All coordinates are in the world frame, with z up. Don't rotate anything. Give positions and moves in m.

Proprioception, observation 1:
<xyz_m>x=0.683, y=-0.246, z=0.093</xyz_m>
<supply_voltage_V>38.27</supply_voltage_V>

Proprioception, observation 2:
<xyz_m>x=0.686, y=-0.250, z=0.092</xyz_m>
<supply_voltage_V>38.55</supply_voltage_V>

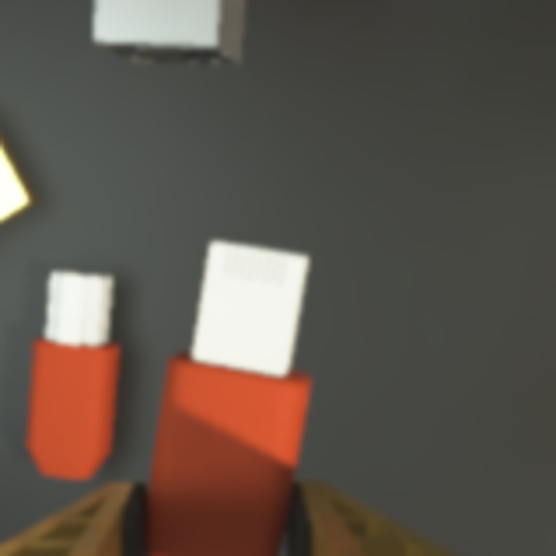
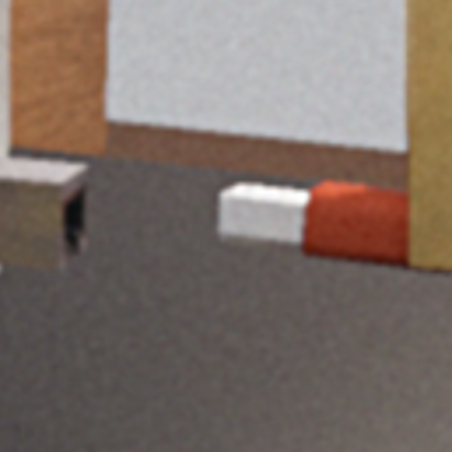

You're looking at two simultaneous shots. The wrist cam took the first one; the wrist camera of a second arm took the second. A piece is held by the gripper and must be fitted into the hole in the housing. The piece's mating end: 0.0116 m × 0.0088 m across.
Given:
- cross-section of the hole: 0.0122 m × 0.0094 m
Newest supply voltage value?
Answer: 38.55 V

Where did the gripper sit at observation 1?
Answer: x=0.683, y=-0.246, z=0.093

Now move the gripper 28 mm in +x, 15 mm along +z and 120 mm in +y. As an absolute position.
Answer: x=0.714, y=-0.130, z=0.107
